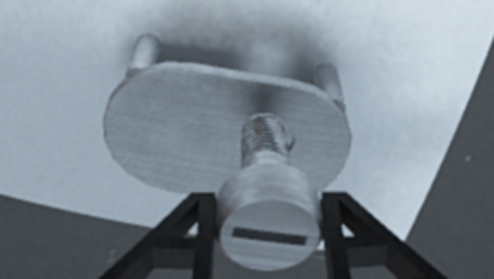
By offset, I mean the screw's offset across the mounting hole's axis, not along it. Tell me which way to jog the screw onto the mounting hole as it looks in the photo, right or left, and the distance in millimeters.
Right, 1.2 millimeters
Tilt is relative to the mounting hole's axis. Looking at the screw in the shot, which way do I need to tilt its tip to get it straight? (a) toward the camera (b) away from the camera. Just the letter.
a
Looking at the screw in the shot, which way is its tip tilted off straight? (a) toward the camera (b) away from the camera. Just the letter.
b
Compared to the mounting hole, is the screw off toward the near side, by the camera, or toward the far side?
Toward the near side, 4.9 mm.
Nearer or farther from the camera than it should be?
nearer
